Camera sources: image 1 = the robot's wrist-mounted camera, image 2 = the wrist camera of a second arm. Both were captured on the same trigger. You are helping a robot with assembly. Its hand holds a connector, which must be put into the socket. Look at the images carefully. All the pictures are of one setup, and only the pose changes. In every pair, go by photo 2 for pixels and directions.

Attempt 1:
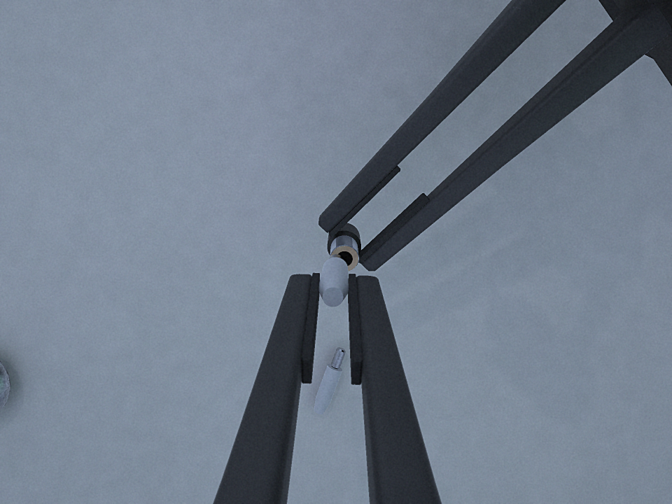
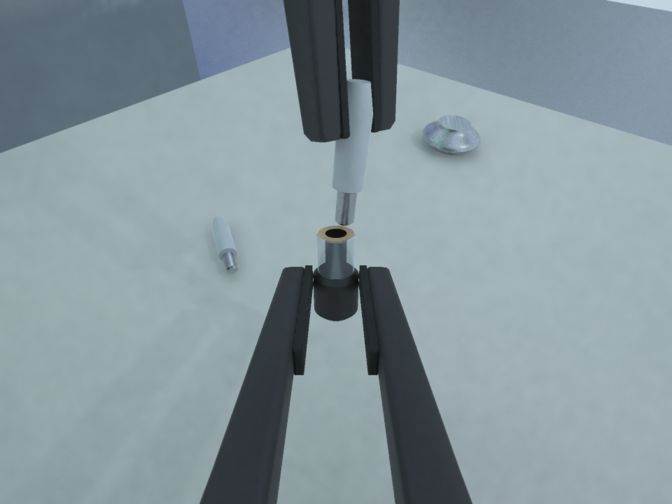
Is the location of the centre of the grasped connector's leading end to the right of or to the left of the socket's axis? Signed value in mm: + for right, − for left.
2.3

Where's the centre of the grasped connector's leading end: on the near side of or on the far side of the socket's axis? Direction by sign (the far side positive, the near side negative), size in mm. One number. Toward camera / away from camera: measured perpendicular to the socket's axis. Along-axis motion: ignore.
2.0

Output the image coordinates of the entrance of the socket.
(335, 233)

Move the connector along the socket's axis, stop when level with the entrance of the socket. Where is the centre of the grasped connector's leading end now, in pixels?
(344, 230)

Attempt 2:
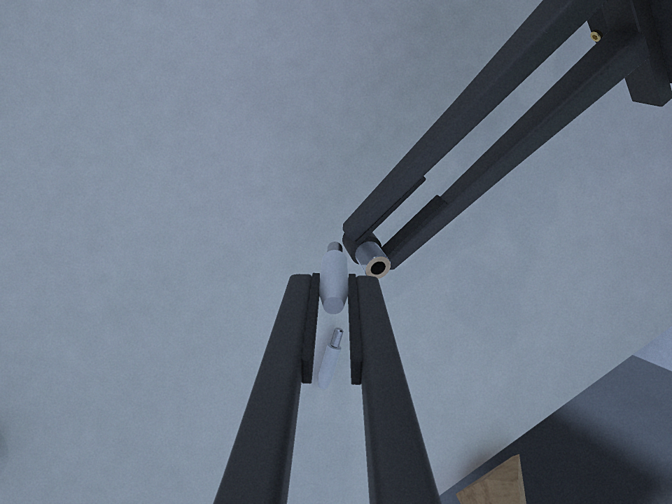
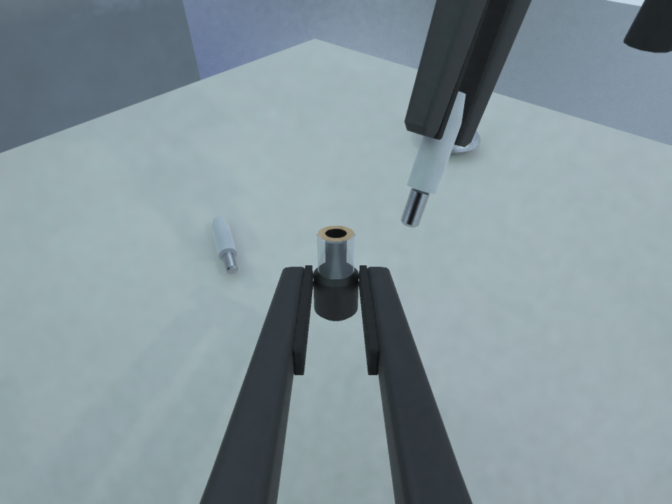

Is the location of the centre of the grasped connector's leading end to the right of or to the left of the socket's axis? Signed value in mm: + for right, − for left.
20.7

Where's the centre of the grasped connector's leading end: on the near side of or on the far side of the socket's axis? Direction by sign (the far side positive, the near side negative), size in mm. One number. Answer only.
6.3

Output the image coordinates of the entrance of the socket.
(335, 233)

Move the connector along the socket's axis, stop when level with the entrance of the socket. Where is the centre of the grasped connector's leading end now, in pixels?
(408, 227)

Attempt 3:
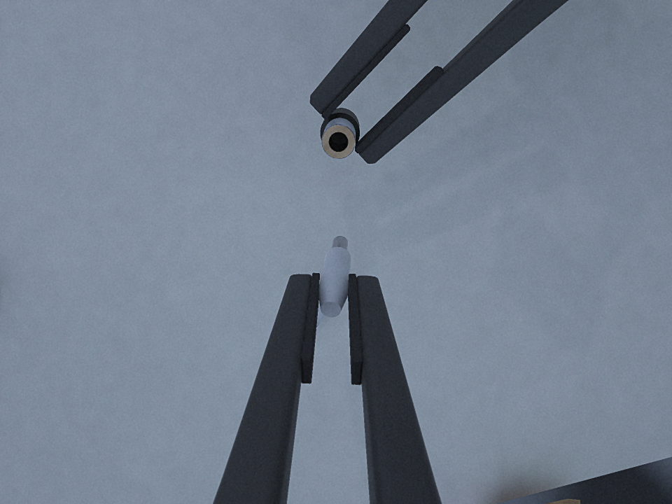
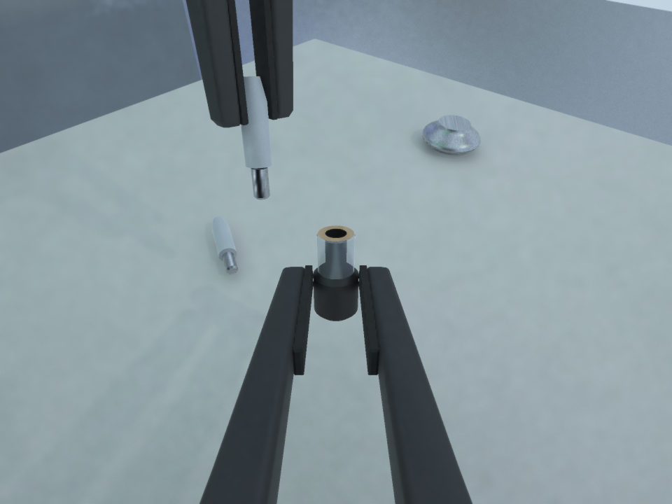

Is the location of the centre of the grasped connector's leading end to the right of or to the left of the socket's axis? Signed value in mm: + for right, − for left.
-22.0

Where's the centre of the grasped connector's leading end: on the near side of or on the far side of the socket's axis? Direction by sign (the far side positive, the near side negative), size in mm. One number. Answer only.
26.5

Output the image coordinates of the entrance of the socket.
(335, 233)

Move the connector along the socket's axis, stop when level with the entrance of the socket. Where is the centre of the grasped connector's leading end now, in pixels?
(262, 203)

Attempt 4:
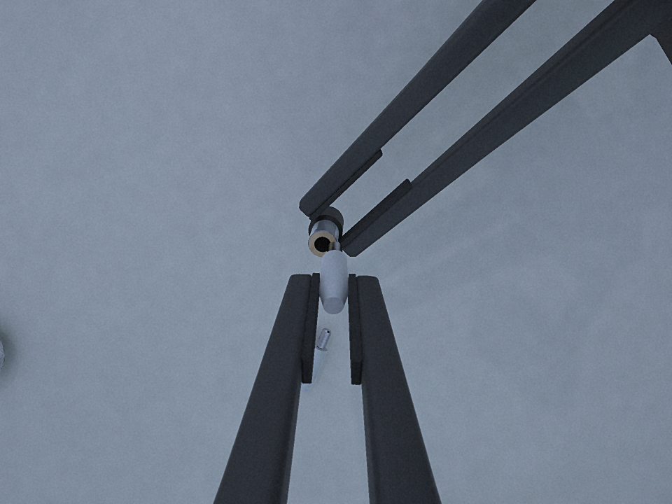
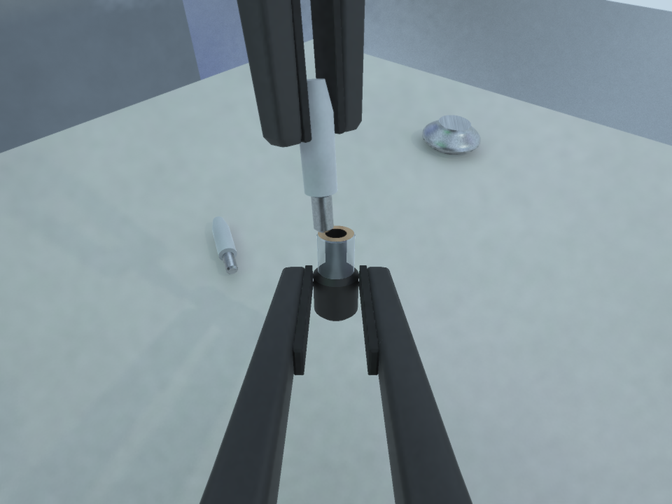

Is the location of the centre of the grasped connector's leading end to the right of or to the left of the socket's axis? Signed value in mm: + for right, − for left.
-3.3

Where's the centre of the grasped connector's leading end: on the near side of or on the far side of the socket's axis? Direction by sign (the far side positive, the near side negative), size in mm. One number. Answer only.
-3.3

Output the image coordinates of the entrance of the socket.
(335, 233)

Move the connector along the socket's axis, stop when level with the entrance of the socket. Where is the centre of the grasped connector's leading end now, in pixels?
(324, 238)

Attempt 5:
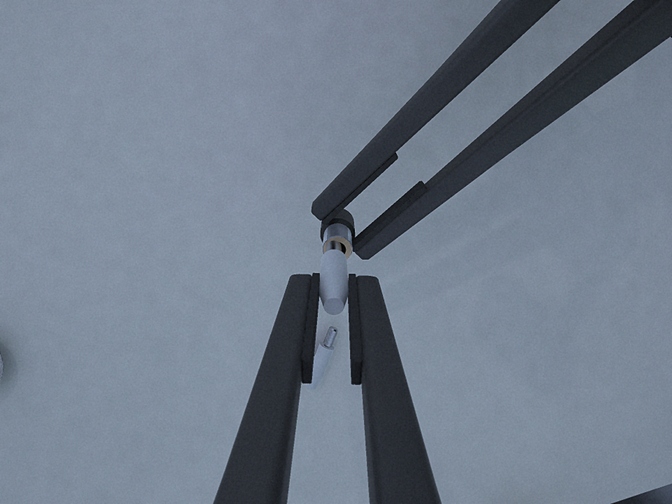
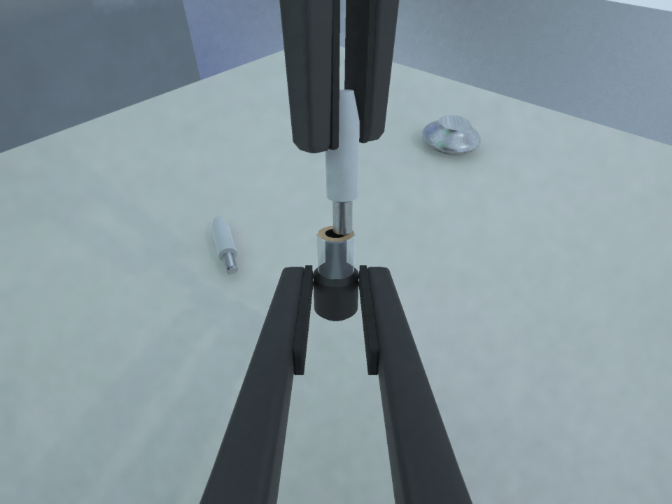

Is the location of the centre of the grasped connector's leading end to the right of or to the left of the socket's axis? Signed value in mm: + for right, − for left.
1.9

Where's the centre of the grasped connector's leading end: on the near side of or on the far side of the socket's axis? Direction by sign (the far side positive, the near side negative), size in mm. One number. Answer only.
-0.1

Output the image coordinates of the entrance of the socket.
(335, 233)

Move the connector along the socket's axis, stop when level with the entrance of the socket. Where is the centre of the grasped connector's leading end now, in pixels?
(342, 233)
